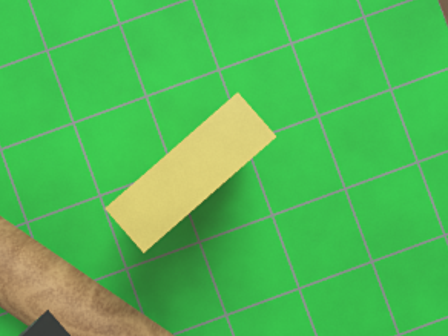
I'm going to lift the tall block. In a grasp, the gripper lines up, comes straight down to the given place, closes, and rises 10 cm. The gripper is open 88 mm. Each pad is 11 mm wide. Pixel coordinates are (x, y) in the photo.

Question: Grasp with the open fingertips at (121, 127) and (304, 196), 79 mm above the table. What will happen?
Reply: It's held firmly, and lifts cleanly.
